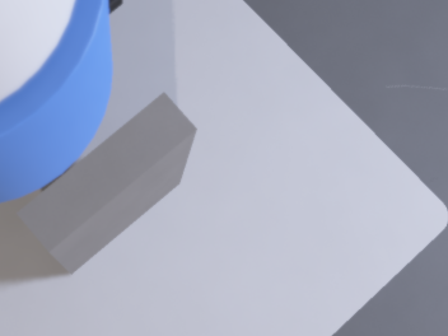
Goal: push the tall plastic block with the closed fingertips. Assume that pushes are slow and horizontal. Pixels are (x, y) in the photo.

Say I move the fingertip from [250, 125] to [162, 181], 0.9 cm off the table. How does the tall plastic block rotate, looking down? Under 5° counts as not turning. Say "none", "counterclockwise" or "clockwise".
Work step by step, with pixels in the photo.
In the photo, it goes mostly left.
The center of mass is at [111, 196]. Projected to the push's height, it's at [113, 211].
The push's line passes through the center of mass.
Pushing left, through the center of mass, slides it with almost no turn.
Answer: none
